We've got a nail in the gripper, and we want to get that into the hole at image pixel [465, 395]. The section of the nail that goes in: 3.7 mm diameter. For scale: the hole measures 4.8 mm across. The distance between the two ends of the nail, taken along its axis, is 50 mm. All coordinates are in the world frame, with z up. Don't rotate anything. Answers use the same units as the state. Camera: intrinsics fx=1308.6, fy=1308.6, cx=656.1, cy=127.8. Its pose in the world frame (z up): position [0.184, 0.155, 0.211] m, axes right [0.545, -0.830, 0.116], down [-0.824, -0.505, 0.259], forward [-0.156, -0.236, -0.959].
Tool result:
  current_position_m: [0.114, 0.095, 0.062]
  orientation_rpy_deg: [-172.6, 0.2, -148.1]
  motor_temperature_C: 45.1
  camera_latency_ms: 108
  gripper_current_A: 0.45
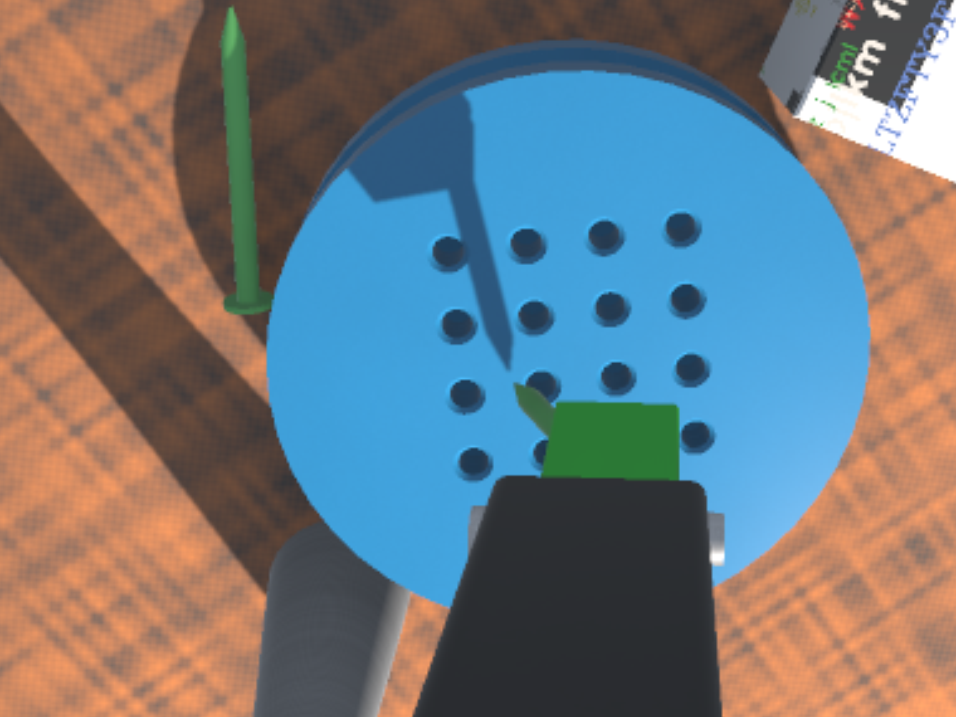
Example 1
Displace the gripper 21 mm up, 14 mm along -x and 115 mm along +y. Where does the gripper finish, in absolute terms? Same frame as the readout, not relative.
[0.100, 0.210, 0.083]
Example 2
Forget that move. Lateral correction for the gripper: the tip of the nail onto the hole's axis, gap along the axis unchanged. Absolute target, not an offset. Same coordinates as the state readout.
[0.108, 0.100, 0.062]
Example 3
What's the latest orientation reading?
[-172.6, 0.2, -148.1]
